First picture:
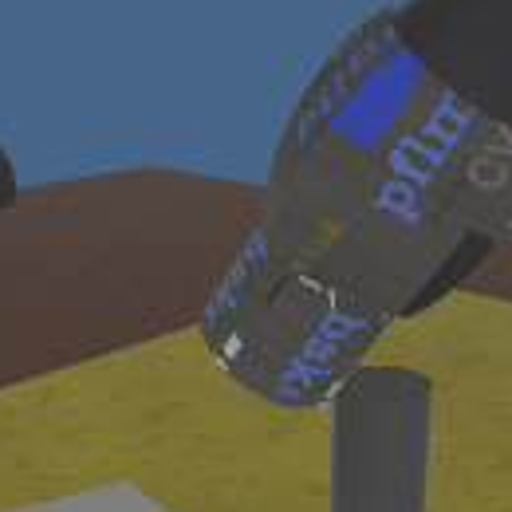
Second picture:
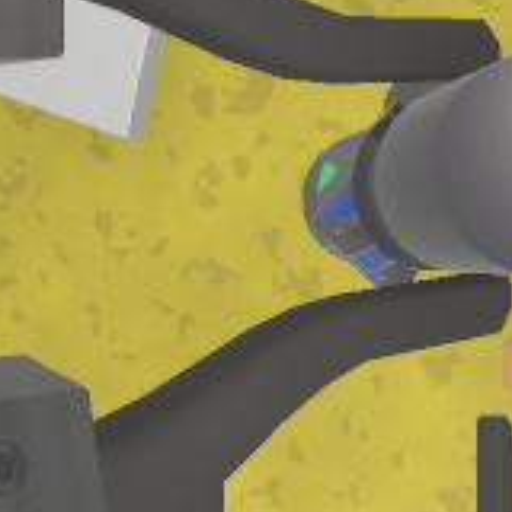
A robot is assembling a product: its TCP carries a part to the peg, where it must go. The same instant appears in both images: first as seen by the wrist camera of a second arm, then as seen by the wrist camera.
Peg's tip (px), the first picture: [382, 382]
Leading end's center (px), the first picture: [269, 352]
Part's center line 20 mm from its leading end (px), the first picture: [358, 226]
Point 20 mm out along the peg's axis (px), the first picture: [389, 222]
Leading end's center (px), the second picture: [362, 200]
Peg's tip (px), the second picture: [422, 113]
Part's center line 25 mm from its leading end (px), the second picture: [402, 192]
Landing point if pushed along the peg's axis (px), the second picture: [376, 198]
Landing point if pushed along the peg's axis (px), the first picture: [269, 393]
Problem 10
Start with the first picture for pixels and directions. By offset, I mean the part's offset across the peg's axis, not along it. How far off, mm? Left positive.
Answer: 13.8 mm
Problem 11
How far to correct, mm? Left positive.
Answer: -13.8 mm
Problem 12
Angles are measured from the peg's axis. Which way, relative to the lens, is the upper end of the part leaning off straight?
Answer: Toward the lens
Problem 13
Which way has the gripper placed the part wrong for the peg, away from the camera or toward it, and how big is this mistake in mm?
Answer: Toward the camera, 4.9 mm.
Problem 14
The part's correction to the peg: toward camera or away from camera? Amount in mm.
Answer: Away from camera, 4.9 mm.
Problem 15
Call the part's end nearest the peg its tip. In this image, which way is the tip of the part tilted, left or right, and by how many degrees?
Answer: Left, 30 degrees
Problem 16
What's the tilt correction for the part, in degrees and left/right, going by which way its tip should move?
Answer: 30° right
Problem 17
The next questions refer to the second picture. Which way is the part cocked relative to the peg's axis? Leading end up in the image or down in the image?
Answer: Down
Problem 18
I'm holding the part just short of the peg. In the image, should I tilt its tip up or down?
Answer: Up
